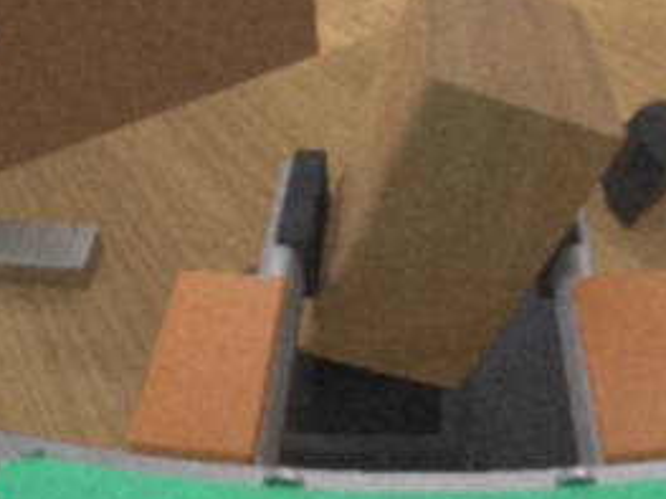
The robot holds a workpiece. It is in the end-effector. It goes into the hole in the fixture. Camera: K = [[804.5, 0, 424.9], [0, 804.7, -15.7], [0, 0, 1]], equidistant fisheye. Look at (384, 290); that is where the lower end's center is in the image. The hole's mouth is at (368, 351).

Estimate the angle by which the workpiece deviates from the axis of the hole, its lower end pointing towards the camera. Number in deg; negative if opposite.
-2
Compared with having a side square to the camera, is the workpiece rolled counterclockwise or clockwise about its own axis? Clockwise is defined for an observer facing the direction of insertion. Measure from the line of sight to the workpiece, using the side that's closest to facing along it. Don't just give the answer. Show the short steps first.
Across its lower end, its midline runs from (308, 268) to (457, 309)
Square to the camera, that would run from (315, 252) to (455, 326)
So it's rolled about 18° counterclockwise
Answer: counterclockwise
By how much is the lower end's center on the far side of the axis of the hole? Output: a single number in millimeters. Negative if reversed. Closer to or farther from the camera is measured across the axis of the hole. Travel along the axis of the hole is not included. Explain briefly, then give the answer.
Lower end at (384, 290), hole at (368, 351)
Gap along the axis ≈ 23.4 mm
Pushed straight in, it lands at (388, 360)
Its miss has a component of 10.0 px closer to the camera
Scale that way ≈ 3.36 px/mm
Offset = 10.0 / 3.36 = 3.0 mm
Answer: -3.0
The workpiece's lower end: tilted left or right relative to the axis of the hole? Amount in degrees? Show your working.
Lower end at (384, 290)
50 mm back along its center line: (484, 101)
If it were straight, that would be at (376, 83)
The difference has a component of 107.2 px right
At about 5.88 px/mm, that's 107.2 / 5.88 = 18.2 mm
Its rear end leans asin(18.2 / 50) = 21° that way, so its lower end points left
Answer: 21° left
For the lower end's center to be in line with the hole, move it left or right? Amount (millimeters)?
4.2 mm left
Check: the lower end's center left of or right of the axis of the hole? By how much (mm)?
4.2 mm right
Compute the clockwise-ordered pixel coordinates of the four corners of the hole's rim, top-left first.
(304, 282), (439, 282), (446, 430), (285, 428)
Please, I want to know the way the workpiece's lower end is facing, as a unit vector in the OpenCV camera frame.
[-0.37, 0.84, 0.39]
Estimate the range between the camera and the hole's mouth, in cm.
18.7 cm
